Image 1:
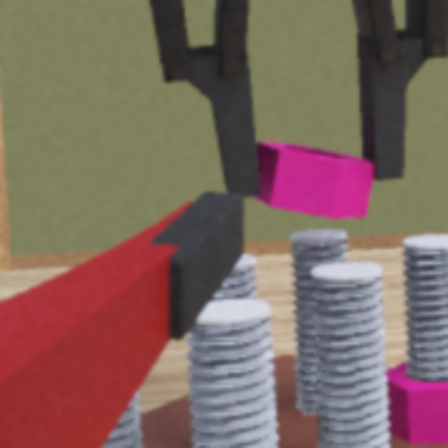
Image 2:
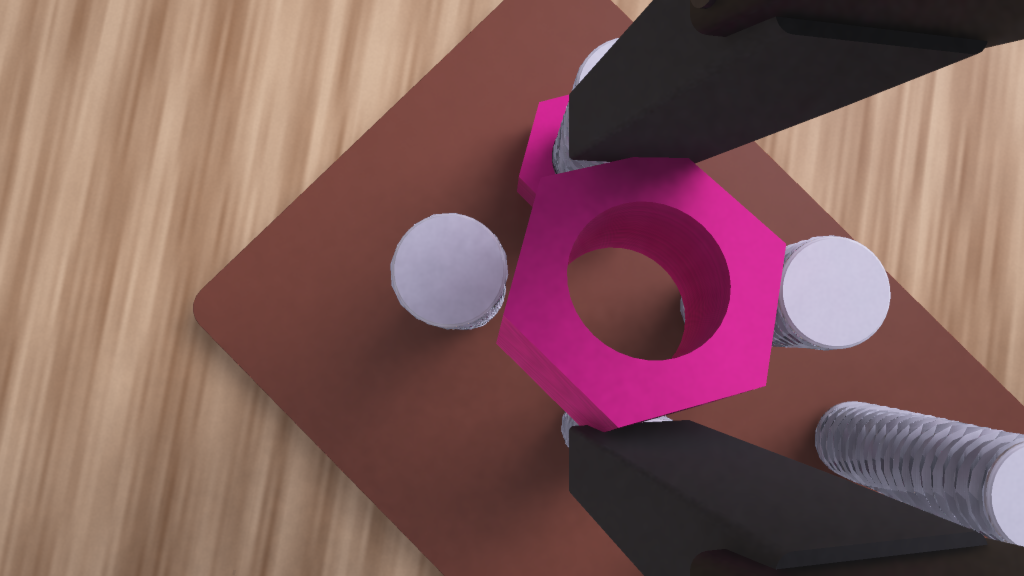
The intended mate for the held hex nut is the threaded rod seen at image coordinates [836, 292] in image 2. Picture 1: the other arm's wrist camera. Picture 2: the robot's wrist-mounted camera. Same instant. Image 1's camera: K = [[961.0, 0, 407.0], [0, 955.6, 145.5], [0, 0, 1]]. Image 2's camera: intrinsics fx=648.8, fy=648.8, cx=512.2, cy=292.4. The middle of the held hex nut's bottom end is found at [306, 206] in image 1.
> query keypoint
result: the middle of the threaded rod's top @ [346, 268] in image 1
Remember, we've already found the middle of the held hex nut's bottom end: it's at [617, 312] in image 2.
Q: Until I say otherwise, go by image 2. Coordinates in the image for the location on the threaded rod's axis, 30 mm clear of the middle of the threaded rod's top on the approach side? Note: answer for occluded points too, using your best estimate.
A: [963, 277]
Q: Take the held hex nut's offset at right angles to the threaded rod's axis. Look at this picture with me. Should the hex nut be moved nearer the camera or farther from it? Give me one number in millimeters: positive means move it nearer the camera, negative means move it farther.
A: -39.5 mm
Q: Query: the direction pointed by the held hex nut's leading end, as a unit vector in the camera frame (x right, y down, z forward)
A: [-0.07, 0.28, 0.96]
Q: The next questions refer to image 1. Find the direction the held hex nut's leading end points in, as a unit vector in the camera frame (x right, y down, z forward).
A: [-0.19, 0.98, 0.06]
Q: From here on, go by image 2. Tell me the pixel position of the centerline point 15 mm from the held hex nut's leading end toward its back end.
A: [645, 282]
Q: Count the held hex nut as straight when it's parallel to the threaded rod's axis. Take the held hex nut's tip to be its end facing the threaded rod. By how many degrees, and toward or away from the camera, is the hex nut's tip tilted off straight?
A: 5 degrees, toward the camera.
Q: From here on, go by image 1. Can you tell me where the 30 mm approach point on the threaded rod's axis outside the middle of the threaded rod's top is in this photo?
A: [341, 158]
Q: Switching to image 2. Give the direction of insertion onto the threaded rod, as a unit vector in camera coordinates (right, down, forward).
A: [-0.02, 0.06, 1.00]
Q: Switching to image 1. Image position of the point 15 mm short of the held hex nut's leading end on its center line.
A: [315, 158]
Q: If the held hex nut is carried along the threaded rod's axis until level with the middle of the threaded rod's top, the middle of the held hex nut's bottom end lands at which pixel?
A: [308, 247]
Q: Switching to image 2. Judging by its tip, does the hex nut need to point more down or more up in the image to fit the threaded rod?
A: up
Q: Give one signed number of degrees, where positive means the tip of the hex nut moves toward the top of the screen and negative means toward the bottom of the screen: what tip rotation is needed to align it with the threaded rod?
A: 12
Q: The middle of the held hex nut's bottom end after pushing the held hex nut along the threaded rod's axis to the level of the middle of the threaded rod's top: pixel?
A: [603, 314]
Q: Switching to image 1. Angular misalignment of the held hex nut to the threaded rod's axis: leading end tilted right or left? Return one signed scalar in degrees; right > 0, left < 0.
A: -13
